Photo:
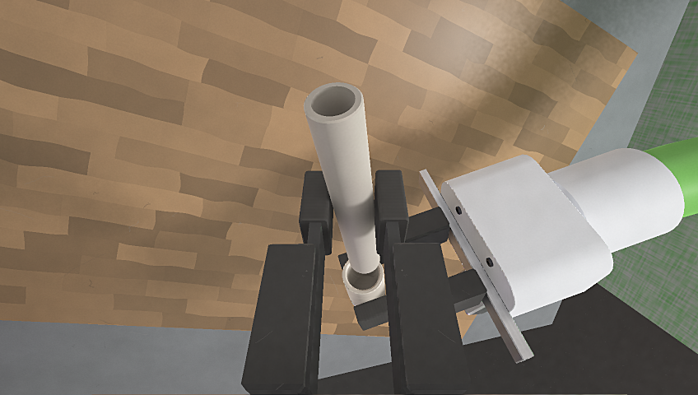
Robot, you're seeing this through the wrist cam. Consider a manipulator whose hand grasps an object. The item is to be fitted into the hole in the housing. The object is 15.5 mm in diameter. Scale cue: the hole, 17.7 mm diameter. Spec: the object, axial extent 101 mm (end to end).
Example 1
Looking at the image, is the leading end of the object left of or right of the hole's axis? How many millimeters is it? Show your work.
Tip at (364, 258), hole at (362, 273)
Gap along the axis ≈ 16.5 mm
Pushed straight in, it lands at (366, 270)
Its miss has a component of 4.6 px right
Scale that way ≈ 1.83 px/mm
Offset = 4.6 / 1.83 = 2.5 mm
=> Right, 2.5 mm
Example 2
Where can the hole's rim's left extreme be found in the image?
(346, 276)
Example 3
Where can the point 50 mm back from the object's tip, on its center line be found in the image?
(354, 206)
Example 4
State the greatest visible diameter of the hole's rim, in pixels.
32 px
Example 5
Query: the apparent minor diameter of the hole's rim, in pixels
31 px
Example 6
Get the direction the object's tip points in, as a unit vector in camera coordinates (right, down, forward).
[0.12, 0.56, 0.82]
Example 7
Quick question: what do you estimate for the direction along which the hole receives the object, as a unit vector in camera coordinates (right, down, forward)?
[0.12, 0.56, 0.82]
